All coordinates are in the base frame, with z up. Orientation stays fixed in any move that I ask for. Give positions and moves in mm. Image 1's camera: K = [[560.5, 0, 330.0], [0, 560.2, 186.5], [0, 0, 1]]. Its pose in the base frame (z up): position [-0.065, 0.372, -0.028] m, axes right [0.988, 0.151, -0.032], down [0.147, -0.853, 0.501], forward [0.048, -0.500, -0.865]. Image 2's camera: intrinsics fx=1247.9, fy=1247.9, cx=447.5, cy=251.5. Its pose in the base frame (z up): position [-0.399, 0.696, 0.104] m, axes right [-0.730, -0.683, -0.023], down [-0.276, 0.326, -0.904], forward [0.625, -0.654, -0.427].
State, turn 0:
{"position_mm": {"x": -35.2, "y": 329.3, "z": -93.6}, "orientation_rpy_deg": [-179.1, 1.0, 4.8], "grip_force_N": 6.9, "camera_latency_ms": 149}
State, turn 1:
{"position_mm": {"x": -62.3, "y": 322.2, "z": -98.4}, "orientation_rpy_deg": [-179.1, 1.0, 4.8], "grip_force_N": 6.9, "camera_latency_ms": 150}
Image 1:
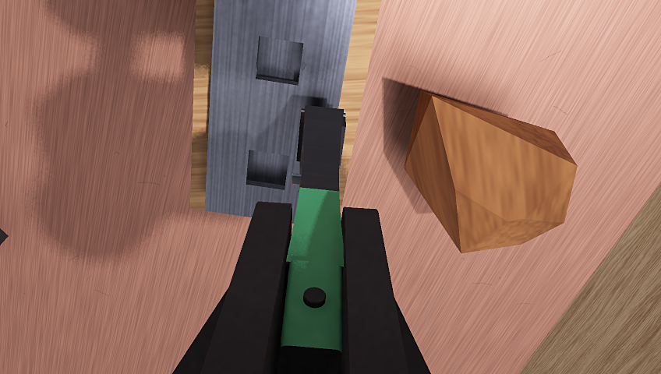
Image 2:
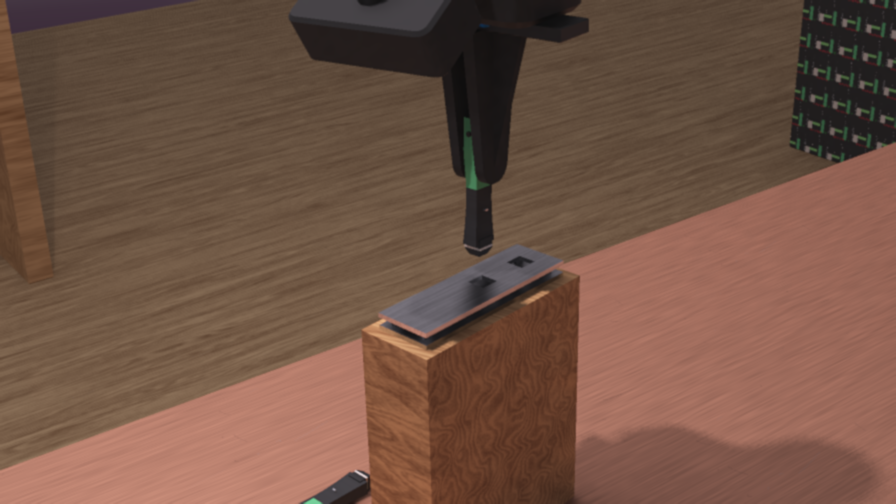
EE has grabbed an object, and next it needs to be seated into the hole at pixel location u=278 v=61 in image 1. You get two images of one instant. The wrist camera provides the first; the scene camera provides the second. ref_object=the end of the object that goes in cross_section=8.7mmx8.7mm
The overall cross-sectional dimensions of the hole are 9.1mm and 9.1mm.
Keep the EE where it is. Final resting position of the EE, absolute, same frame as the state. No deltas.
{"x": -62.3, "y": 322.2, "z": -98.4}
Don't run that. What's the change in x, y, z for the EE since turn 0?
{"x": -27.1, "y": -7.1, "z": -4.8}
